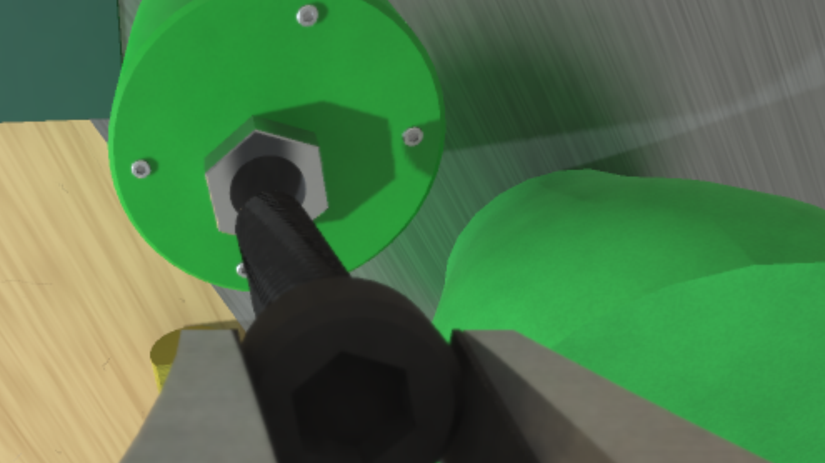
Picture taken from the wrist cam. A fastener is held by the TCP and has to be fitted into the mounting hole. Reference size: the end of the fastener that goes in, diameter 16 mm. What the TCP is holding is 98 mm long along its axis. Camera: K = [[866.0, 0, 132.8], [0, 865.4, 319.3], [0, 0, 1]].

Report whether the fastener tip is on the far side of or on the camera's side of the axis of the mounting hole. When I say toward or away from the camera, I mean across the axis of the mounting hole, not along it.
Far side

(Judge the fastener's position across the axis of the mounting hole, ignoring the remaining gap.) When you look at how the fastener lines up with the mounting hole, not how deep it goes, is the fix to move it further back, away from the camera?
No

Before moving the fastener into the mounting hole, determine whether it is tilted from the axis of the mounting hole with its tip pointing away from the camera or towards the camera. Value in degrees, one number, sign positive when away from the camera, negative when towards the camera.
14

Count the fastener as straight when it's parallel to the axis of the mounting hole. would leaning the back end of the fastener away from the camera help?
yes

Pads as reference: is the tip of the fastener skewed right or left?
Right
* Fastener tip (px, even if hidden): (270, 225)
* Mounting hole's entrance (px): (267, 191)
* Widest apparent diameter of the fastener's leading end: 67 px
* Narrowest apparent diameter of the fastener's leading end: 64 px
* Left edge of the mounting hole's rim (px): (230, 198)
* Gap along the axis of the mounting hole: 12.6 mm
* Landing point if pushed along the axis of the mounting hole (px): (267, 201)
